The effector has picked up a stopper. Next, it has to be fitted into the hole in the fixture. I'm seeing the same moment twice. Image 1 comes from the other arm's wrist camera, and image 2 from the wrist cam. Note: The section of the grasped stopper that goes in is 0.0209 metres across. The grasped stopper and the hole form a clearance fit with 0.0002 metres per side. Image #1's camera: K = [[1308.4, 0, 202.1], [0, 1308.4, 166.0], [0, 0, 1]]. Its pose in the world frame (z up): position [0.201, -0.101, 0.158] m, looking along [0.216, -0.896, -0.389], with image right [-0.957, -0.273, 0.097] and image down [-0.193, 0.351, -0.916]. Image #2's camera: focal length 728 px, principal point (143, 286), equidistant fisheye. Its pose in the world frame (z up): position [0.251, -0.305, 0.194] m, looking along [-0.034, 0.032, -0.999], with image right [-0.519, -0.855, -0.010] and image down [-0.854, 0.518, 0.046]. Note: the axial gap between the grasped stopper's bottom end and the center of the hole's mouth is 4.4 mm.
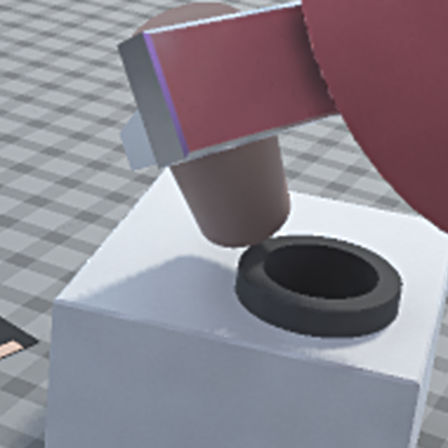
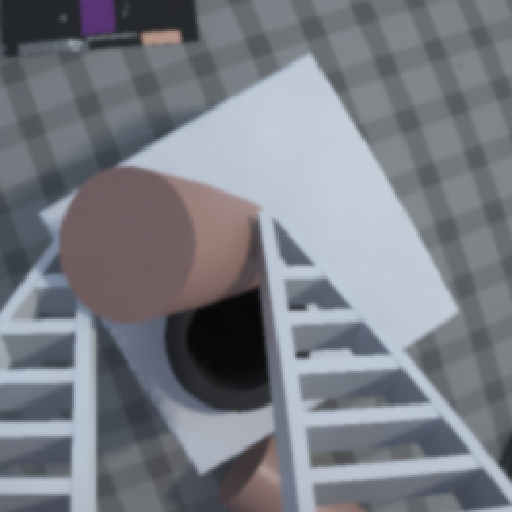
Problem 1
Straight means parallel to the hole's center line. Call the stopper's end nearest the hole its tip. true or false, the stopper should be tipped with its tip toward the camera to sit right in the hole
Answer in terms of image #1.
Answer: true
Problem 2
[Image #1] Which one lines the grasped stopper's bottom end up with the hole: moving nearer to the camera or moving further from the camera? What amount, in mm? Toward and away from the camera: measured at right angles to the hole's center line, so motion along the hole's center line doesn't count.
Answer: nearer, 10.7 mm
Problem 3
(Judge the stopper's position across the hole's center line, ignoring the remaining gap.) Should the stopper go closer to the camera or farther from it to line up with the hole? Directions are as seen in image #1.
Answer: Closer
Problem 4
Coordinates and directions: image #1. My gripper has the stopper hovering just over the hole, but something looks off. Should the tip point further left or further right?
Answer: Further left.
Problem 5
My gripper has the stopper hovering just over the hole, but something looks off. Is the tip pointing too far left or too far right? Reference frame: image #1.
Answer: Too far right.
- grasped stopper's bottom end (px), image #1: (244, 212)
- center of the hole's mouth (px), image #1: (320, 270)
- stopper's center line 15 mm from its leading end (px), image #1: (224, 155)
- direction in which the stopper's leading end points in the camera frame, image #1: [0.26, 0.71, 0.66]
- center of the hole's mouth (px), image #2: (239, 339)
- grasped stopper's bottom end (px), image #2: (234, 244)
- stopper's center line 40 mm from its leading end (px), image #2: (127, 244)
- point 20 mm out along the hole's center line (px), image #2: (254, 352)
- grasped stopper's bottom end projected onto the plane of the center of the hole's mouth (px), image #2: (231, 244)
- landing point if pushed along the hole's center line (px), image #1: (241, 233)
